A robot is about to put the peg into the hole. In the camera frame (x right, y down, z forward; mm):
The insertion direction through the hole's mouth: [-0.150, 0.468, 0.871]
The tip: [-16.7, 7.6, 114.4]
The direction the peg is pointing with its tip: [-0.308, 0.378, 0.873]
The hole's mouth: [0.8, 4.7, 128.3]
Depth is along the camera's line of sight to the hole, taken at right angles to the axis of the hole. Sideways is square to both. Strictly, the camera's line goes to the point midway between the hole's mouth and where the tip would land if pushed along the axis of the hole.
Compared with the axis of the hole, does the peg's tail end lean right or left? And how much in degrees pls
Right, 10 deg

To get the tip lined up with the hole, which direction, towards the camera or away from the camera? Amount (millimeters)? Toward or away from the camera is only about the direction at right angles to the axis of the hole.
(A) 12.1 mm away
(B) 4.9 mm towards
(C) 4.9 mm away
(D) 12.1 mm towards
A

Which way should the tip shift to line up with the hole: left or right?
Right

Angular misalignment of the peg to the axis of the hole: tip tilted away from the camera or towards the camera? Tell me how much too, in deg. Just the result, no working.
Away, 3 deg
